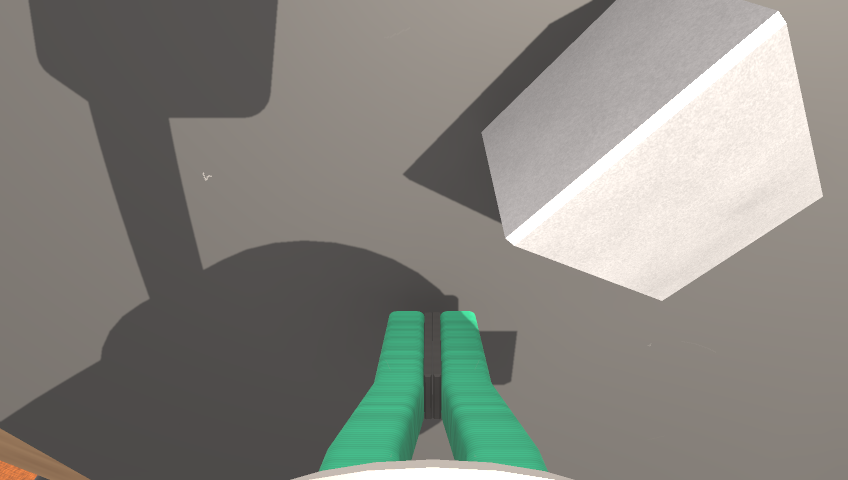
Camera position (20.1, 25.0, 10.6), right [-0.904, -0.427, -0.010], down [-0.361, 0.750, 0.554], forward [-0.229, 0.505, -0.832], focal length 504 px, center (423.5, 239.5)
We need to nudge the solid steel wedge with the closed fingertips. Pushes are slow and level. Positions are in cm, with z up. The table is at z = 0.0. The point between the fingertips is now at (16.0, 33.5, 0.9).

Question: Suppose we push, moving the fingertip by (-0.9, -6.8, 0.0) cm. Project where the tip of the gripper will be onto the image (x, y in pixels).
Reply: (622, 126)

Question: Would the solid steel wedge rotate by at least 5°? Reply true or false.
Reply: true

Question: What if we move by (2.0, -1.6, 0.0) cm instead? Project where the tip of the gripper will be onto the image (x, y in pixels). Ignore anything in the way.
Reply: (383, 263)

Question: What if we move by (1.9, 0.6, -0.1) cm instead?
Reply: (357, 322)

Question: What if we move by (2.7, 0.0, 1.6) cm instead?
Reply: (324, 347)
